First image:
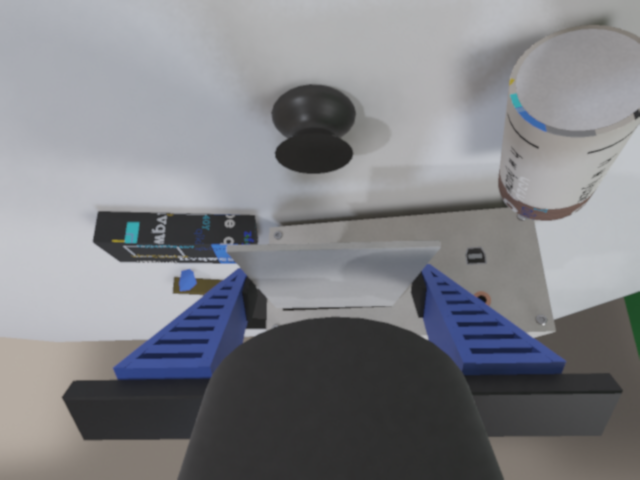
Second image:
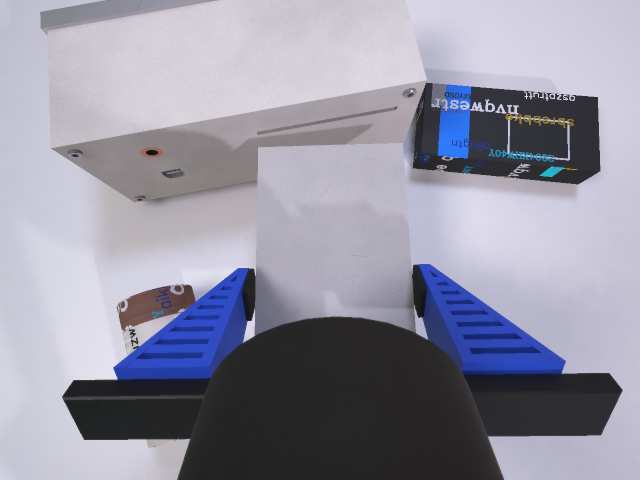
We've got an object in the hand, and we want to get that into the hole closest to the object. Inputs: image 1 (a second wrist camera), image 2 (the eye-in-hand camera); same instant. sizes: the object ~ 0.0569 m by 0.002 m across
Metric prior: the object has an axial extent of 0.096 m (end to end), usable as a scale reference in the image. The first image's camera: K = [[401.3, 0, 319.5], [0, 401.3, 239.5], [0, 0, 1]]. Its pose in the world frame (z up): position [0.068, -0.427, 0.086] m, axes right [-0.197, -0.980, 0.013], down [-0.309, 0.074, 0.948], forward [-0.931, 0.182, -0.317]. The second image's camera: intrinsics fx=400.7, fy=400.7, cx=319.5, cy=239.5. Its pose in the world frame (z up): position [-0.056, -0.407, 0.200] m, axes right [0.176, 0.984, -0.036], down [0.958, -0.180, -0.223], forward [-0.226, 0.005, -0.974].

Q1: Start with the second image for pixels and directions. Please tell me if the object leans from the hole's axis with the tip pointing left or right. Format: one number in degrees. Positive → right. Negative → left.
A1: 9
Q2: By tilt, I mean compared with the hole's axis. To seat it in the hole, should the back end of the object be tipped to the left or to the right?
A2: right
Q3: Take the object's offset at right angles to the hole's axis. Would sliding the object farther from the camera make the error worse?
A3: No
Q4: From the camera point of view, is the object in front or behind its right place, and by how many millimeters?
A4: In front, 1.2 mm
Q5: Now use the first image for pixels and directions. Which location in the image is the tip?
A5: (334, 304)
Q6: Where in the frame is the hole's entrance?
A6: (335, 306)
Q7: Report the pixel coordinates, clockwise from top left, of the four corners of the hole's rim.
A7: (282, 306), (391, 301), (392, 306), (282, 311)
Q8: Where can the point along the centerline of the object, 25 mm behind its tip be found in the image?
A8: (333, 295)
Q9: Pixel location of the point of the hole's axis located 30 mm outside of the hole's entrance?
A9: (325, 296)
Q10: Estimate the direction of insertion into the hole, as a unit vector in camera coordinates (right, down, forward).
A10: [0.20, 0.31, 0.93]
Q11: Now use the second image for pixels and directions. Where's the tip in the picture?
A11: (330, 145)
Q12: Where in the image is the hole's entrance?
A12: (327, 120)
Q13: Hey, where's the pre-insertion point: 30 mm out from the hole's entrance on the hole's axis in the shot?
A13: (341, 189)
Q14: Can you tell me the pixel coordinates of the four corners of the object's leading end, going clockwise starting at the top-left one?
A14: (259, 146), (401, 142), (400, 144), (260, 149)
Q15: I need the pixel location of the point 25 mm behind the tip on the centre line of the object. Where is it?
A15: (331, 206)
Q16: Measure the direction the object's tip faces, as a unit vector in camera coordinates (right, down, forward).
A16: [-0.02, -0.97, 0.22]
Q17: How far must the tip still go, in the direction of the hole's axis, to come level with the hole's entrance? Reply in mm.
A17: 11.5 mm
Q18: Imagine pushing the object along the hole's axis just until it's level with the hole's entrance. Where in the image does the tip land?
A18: (325, 119)
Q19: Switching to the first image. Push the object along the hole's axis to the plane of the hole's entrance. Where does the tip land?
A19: (337, 308)
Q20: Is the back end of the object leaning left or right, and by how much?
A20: Right, 9°
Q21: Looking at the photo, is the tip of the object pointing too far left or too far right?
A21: It's pointing too far left.
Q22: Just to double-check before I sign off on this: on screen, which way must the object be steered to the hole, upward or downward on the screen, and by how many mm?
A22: Upward, 1.1 mm
